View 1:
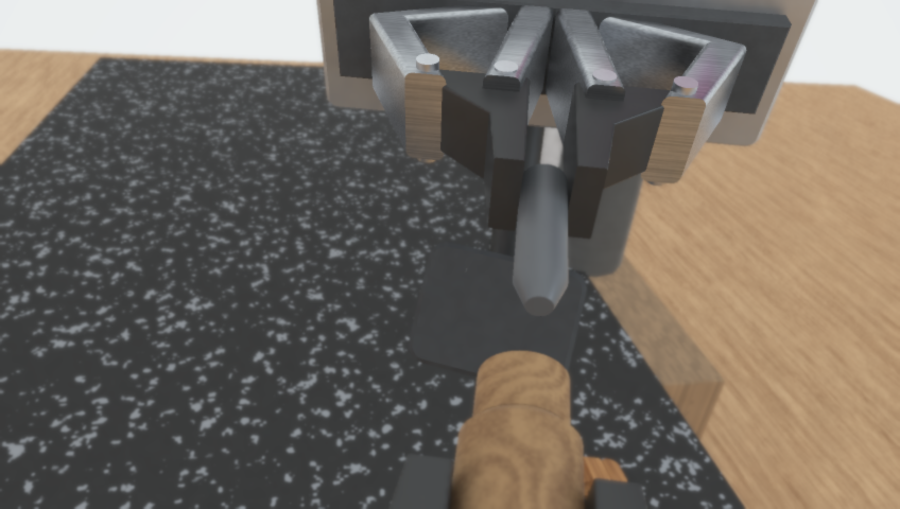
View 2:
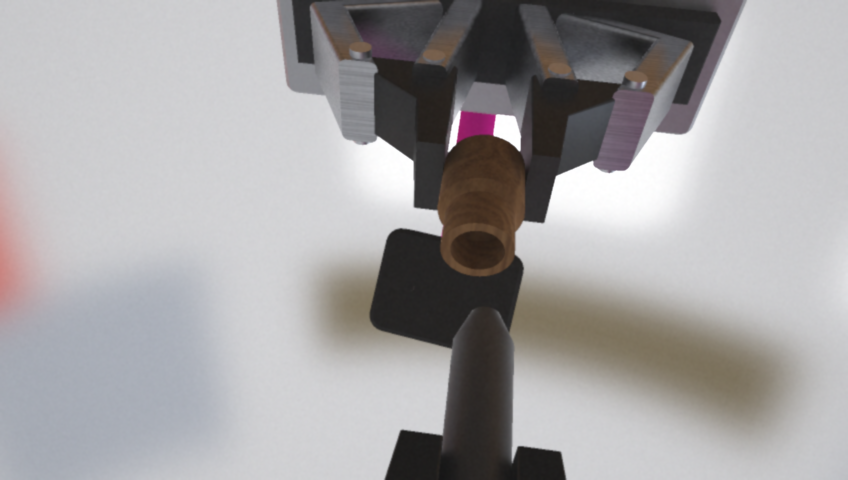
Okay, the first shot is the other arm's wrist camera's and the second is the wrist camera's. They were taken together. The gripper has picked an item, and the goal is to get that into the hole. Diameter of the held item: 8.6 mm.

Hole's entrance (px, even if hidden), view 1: (523, 379)
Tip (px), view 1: (539, 306)
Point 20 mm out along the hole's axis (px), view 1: (528, 273)
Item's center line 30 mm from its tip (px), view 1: (543, 185)
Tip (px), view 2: (485, 316)
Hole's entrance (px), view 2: (477, 250)
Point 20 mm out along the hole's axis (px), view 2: (468, 350)
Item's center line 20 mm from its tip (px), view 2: (476, 443)
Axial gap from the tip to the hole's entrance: 14.2 mm
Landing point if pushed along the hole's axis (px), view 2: (489, 248)
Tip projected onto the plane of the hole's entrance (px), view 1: (536, 384)

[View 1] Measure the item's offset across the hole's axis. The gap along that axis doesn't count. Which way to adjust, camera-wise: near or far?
Near.

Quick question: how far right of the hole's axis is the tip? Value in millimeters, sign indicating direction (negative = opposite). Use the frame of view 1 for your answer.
1.8

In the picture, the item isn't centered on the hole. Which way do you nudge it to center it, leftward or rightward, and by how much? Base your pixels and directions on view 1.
Leftward, 1.8 mm
